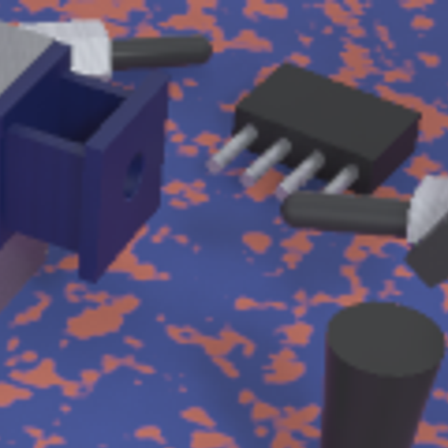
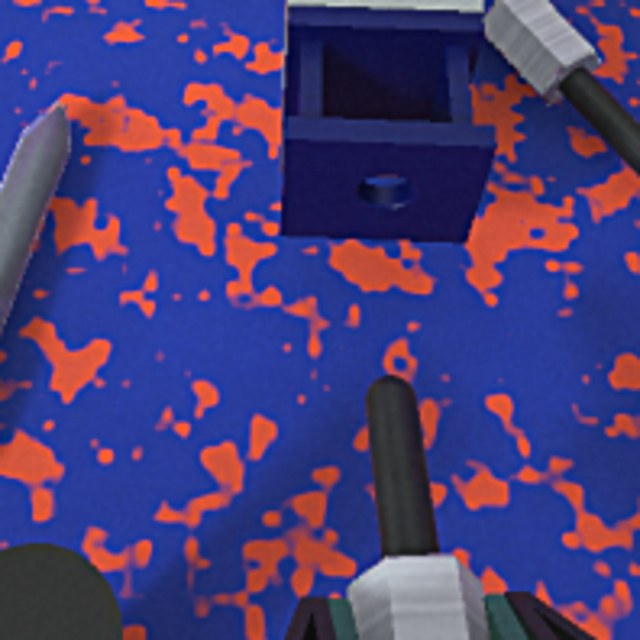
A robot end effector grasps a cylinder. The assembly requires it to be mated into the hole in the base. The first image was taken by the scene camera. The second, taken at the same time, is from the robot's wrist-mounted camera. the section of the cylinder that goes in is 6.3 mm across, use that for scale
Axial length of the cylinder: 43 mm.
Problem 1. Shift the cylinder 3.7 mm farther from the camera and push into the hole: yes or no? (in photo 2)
No. Tilt the cylinder's rear end 5° left and 11° farther from the camera, pivoting on its tip. Then make that move, and guide it straight in.

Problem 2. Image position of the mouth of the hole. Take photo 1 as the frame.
[134, 176]

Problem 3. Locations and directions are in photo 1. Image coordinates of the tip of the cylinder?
[281, 208]

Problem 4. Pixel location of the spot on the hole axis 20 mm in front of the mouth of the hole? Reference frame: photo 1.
[237, 209]

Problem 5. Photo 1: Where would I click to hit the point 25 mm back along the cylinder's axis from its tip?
[422, 220]

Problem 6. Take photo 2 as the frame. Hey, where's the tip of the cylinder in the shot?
[388, 379]

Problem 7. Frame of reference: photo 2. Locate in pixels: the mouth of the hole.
[386, 192]

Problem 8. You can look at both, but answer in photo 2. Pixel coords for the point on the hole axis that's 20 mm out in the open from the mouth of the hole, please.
[391, 328]

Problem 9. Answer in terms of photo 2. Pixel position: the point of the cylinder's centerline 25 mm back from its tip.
[415, 589]

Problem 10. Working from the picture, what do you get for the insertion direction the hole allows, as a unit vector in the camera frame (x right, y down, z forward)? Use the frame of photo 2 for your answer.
[0.04, -0.78, 0.63]

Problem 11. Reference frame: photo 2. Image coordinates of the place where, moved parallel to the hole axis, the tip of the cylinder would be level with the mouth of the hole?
[381, 178]

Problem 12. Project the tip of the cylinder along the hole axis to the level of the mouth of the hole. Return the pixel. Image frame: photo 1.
[133, 160]

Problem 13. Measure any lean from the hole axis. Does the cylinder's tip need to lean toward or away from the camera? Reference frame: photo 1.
It needs to lean toward the camera.

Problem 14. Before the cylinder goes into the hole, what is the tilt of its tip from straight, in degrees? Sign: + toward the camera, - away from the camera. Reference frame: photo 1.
-4°
